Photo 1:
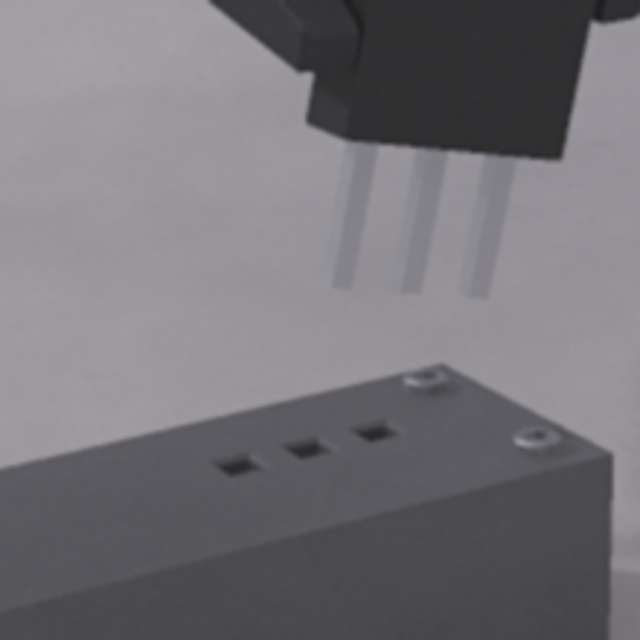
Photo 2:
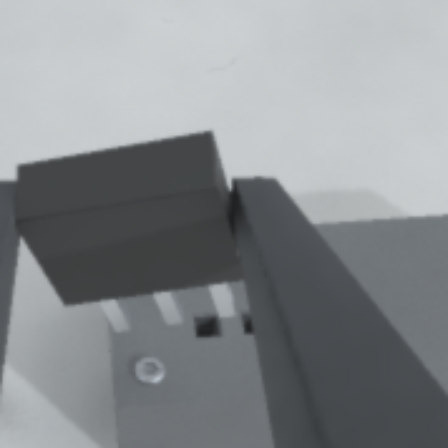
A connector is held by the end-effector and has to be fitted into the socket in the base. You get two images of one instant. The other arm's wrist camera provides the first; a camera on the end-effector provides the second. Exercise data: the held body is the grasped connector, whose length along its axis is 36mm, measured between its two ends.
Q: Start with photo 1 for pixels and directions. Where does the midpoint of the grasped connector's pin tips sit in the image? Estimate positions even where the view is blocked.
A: [405, 291]
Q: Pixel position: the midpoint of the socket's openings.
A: [310, 447]
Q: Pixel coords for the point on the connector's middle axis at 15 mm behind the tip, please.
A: [433, 144]
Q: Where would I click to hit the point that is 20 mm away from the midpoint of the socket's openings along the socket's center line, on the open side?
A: [304, 256]
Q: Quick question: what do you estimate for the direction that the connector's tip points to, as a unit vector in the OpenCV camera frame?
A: [-0.15, 0.92, 0.37]
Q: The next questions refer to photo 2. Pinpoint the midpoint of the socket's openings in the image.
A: [254, 321]
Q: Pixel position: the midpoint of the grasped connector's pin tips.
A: [174, 316]
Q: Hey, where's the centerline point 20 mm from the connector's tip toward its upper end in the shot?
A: [144, 247]
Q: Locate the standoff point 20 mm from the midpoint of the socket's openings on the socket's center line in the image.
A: [269, 252]
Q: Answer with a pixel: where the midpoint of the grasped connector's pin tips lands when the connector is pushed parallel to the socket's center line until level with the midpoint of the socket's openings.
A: [171, 355]
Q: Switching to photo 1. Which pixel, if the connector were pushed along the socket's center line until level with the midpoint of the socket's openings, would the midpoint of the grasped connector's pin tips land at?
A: [406, 402]
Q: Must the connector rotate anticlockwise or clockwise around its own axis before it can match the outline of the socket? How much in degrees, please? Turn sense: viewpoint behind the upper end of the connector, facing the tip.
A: 4° anticlockwise
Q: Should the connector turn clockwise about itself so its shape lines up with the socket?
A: No
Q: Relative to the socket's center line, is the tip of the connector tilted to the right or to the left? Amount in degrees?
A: 12° left
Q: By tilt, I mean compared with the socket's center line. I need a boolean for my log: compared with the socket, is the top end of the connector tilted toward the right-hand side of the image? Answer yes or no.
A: yes
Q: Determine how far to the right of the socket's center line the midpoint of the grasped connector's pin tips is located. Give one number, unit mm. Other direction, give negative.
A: 10.0
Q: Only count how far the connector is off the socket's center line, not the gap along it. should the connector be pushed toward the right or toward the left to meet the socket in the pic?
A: toward the left
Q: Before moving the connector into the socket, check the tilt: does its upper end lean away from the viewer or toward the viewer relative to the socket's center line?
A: Away
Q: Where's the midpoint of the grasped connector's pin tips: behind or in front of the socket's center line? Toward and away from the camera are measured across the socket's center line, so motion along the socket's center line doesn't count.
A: Behind
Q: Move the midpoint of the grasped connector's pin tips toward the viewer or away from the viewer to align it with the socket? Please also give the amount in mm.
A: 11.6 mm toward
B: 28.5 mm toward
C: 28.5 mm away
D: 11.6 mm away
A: A
